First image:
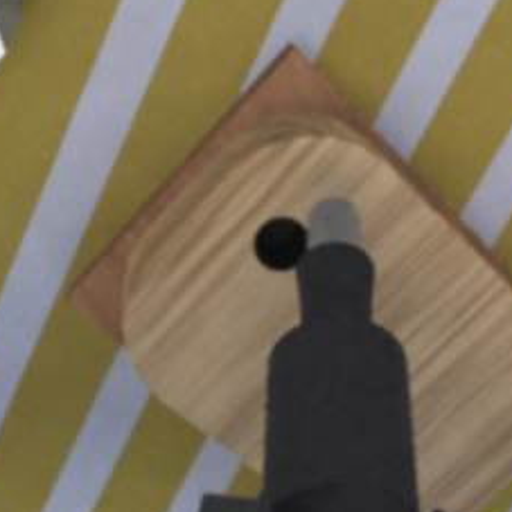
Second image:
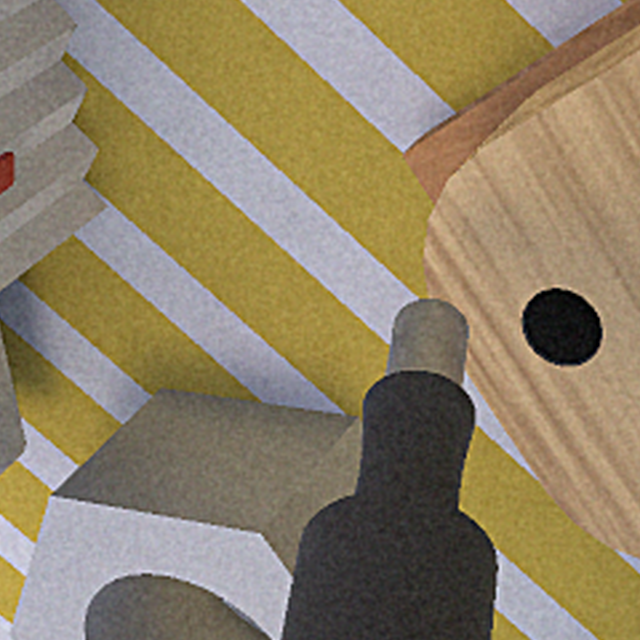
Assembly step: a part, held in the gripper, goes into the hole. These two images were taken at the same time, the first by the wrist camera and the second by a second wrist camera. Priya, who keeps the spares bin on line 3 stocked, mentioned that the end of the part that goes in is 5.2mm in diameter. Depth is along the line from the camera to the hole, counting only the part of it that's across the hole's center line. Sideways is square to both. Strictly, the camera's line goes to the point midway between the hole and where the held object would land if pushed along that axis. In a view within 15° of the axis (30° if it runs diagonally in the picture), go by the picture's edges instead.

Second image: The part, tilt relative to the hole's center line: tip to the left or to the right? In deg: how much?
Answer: left, 20°
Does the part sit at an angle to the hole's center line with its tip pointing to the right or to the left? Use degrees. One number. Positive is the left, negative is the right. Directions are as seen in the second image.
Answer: 20
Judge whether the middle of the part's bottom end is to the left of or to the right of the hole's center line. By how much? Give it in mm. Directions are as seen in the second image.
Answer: left, 7.3 mm
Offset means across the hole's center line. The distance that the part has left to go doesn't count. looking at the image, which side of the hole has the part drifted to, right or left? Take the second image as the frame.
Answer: left
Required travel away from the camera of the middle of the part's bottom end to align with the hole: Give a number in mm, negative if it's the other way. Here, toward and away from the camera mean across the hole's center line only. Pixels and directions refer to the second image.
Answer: 1.0
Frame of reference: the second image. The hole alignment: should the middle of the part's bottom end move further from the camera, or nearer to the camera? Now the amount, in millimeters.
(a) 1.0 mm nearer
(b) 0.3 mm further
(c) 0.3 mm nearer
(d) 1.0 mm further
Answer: d
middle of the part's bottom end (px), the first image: [334, 218]
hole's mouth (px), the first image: [281, 244]
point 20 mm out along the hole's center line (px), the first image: [309, 315]
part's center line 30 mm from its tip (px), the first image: [339, 446]
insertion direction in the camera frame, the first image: [-0.18, -0.52, 0.84]
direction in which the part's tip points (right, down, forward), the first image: [-0.02, -0.77, 0.64]
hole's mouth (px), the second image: [561, 328]
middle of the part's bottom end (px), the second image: [431, 327]
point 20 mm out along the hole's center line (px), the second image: [459, 472]
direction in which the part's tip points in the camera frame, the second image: [0.10, -0.81, 0.57]
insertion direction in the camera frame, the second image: [0.40, -0.64, 0.66]
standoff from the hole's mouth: 11.1 mm
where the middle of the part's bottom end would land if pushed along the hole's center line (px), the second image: [491, 255]
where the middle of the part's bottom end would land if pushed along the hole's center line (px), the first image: [316, 186]
